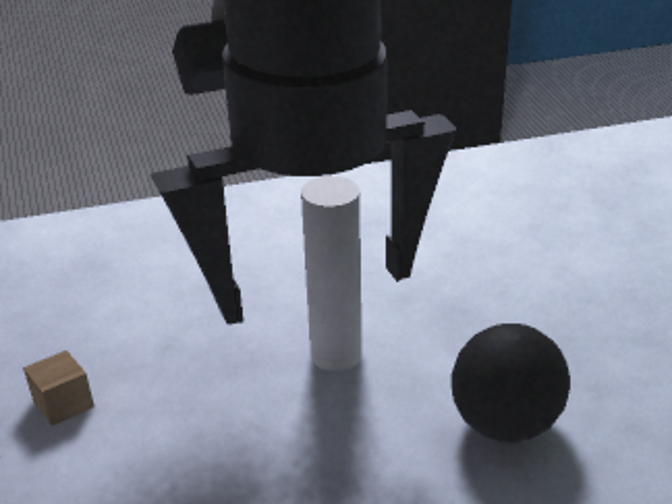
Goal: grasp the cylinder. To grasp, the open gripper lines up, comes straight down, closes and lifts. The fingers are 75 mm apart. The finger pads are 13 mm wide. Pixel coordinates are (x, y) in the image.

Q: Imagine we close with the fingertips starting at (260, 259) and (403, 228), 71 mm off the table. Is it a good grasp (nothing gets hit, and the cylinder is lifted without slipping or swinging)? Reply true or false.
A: true
